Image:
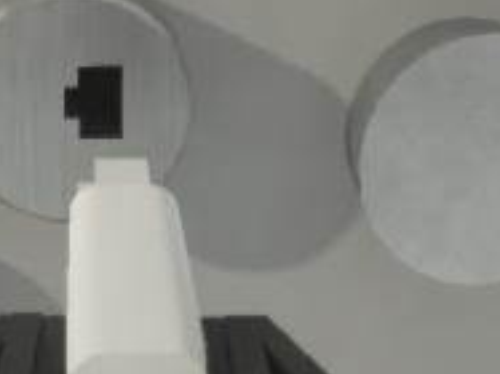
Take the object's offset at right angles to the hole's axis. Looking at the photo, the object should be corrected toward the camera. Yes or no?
Yes

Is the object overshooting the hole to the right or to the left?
right

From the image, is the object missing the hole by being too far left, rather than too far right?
No

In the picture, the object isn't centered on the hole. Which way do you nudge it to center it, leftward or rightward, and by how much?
Leftward, 2.0 mm
